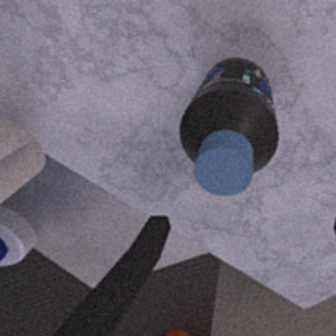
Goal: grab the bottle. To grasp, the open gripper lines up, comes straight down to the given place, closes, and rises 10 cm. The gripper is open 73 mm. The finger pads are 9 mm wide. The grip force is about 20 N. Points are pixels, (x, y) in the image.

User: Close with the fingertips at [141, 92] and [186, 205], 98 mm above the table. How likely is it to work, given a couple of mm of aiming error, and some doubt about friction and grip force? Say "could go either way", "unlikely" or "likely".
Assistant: unlikely
